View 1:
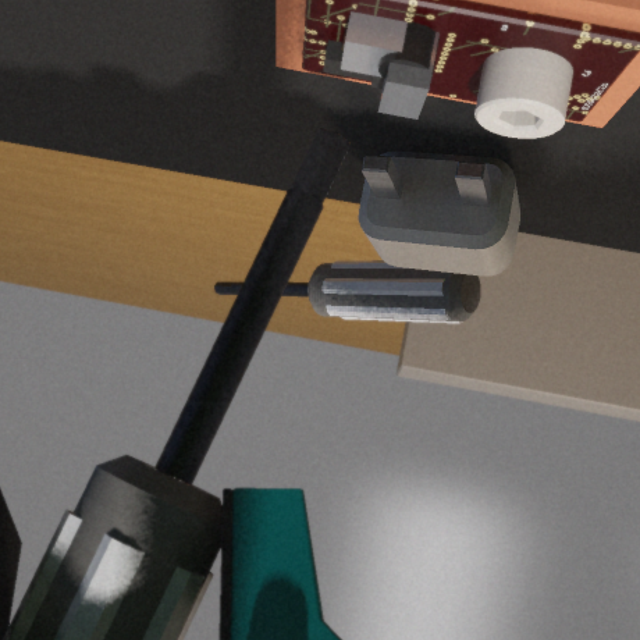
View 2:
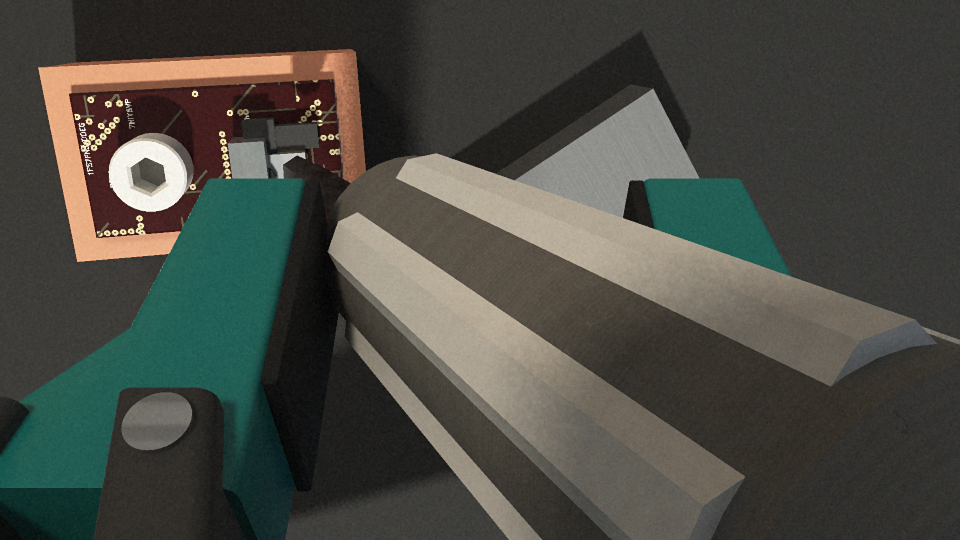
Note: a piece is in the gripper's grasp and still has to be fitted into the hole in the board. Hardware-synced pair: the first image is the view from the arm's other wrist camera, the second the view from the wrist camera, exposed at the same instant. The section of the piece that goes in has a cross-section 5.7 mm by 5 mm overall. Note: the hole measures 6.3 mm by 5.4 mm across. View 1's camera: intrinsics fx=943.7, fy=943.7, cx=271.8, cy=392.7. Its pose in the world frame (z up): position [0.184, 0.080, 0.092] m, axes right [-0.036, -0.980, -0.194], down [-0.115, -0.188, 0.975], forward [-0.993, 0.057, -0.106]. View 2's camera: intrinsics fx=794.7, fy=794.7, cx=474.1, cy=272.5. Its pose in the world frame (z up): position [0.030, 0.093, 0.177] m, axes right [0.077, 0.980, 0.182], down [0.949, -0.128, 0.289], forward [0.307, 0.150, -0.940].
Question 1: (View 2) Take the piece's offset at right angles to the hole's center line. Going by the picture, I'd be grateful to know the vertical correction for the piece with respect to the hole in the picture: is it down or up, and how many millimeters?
Down, 1.2 mm

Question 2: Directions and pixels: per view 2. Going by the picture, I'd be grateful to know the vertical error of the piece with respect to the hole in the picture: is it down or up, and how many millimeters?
Up, 1.2 mm
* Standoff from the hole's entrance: 7.6 mm
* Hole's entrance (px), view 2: (147, 175)
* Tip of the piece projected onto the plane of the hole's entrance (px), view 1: (344, 88)
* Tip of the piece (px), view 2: (297, 171)
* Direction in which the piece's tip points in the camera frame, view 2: [-0.41, -0.26, 0.87]
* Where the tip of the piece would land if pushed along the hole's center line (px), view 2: (299, 164)
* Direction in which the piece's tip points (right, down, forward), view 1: [0.42, -0.90, 0.10]
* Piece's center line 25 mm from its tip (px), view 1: (261, 292)
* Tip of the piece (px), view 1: (334, 138)
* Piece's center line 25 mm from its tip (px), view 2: (336, 198)
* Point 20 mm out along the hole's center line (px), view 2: (120, 199)
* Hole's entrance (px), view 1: (518, 121)
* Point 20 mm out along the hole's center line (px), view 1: (495, 254)

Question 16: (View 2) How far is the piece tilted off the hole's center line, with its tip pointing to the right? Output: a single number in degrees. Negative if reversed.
-14

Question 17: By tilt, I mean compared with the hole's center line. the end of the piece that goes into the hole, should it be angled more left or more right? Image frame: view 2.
right

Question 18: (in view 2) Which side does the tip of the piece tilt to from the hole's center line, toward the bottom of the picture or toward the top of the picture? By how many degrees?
0°

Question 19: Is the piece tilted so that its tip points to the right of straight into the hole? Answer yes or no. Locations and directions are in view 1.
yes
